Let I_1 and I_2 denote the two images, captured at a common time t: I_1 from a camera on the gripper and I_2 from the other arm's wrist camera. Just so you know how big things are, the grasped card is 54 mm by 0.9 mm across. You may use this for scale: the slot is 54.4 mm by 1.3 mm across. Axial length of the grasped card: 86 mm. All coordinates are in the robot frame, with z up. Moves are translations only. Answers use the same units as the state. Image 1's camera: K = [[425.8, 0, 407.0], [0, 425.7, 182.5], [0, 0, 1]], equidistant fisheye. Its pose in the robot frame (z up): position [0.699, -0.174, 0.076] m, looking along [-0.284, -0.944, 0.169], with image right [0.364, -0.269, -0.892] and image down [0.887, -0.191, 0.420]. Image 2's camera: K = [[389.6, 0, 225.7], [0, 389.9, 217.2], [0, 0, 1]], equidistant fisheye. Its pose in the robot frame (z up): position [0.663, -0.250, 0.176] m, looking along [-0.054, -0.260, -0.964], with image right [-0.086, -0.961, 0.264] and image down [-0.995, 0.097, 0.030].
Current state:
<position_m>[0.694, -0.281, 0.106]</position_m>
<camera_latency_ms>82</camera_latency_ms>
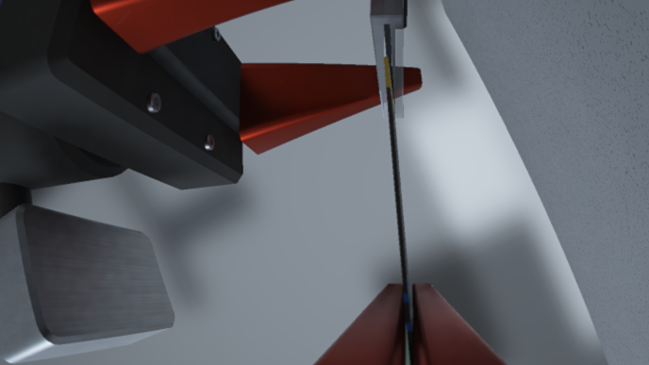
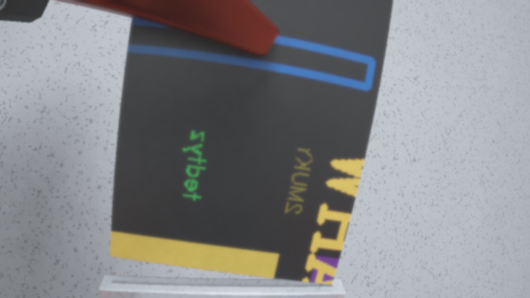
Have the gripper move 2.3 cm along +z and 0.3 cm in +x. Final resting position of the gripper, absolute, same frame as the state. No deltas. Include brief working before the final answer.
Now at [0.694, -0.281, 0.106]
Move by [0.003, 0.000, 0.023]
x: 0.694 + 0.003 = 0.697
y: -0.281 + 0.000 = -0.281
z: 0.106 + 0.023 = 0.129
Final answer: [0.697, -0.281, 0.129]
